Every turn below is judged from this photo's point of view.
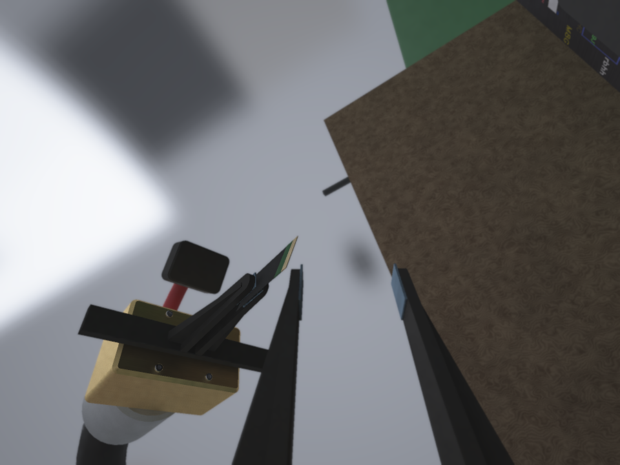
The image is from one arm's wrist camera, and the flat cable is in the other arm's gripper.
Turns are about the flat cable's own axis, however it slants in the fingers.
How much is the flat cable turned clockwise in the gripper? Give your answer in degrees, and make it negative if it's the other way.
+21
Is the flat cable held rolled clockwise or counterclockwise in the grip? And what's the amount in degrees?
Clockwise, 21°
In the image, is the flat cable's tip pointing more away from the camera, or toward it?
Toward
